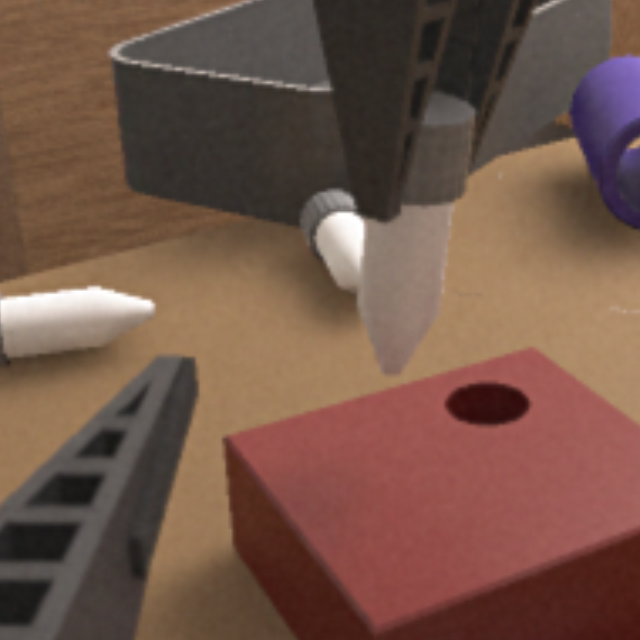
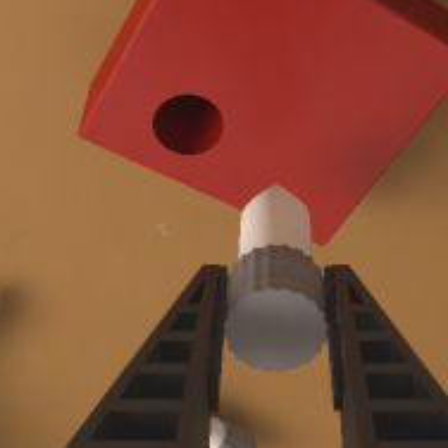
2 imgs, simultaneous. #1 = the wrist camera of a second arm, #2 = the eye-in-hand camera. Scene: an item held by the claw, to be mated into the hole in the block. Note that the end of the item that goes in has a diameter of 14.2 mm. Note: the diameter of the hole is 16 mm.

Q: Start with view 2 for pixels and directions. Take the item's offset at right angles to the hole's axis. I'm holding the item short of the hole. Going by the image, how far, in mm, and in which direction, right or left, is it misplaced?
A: 19 mm, right
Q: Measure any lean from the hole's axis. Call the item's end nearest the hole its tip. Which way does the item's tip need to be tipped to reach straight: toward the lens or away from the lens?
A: Toward the lens, by 7°.
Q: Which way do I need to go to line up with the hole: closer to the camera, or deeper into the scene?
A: Closer to the camera.
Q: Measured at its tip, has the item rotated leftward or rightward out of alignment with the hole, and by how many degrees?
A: Rightward, 3°
